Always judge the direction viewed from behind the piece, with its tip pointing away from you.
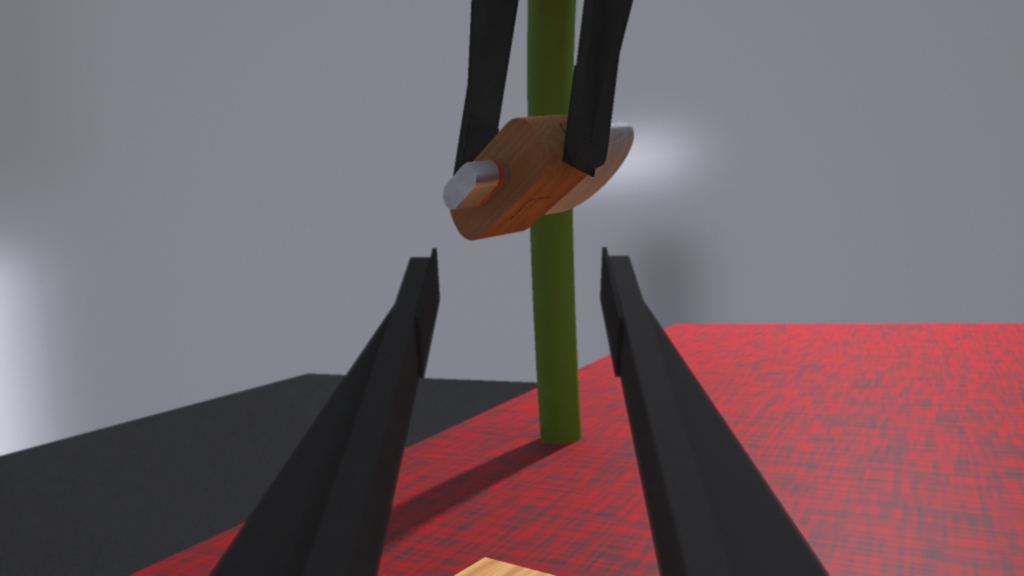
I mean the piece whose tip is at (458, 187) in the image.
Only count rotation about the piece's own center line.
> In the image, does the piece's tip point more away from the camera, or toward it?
Toward
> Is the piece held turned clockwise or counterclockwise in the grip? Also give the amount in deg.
19° clockwise
